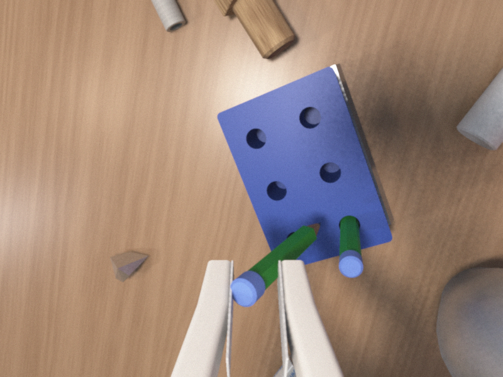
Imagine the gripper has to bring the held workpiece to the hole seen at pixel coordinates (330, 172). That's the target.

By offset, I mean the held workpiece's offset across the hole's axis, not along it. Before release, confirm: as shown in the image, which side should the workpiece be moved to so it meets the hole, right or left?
Right

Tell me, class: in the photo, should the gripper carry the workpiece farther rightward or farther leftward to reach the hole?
It should carry it farther rightward.

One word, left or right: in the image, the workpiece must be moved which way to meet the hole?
right

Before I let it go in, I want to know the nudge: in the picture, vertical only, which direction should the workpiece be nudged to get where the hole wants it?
Up

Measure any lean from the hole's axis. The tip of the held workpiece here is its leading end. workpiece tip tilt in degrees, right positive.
14

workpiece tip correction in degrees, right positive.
-14
